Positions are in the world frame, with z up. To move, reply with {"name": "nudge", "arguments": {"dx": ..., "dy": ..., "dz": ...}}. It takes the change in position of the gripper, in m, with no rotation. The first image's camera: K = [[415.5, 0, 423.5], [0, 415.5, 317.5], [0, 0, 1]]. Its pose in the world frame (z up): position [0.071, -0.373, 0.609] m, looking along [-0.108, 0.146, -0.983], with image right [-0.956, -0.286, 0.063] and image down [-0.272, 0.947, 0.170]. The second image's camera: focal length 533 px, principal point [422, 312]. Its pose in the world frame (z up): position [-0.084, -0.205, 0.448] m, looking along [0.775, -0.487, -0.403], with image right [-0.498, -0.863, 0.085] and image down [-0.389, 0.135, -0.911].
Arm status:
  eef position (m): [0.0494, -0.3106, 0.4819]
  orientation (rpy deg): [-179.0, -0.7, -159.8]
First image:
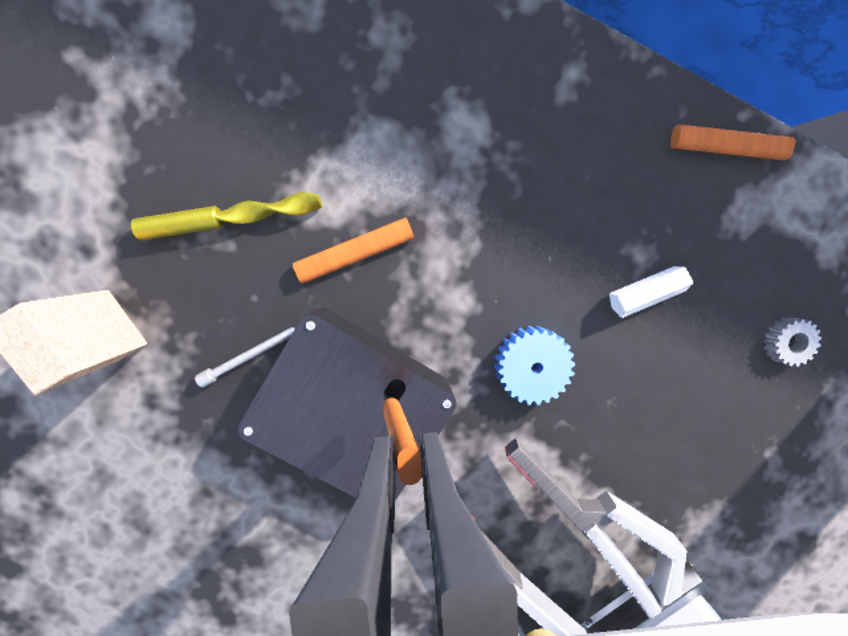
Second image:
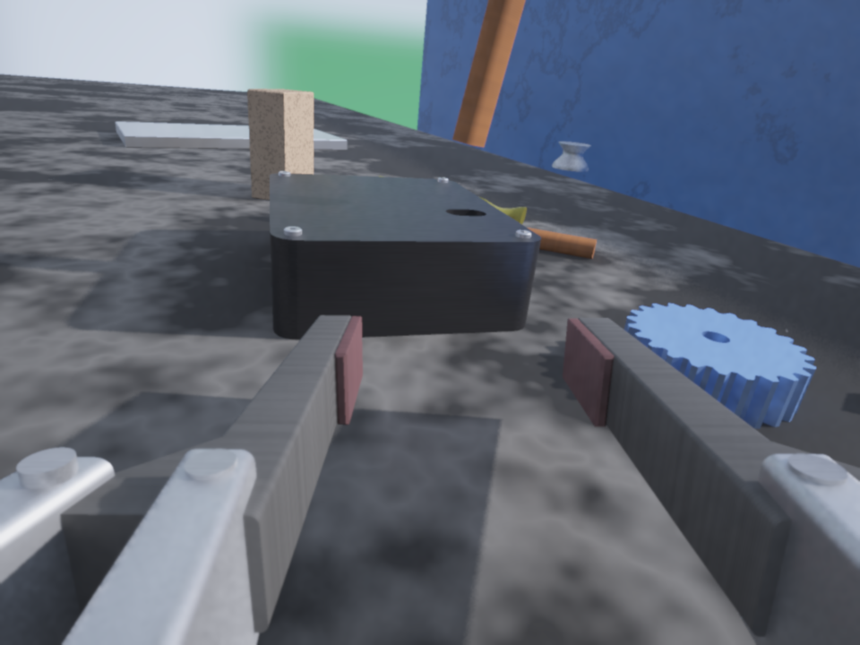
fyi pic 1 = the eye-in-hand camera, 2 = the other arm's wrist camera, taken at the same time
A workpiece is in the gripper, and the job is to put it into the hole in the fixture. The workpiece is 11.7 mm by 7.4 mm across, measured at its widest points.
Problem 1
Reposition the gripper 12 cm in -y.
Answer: {"name": "nudge", "arguments": {"dx": 0.0000, "dy": -0.1200, "dz": 0.0000}}
